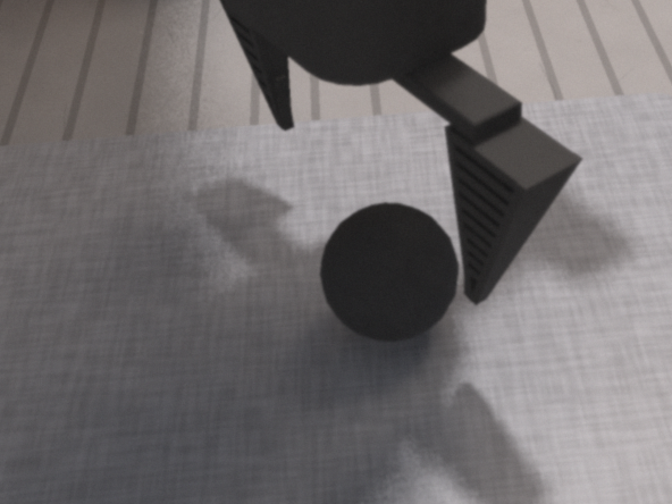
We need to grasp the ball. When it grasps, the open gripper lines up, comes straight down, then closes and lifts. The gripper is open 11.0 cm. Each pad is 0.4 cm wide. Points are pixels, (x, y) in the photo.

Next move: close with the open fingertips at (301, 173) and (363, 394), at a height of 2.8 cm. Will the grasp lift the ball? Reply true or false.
false
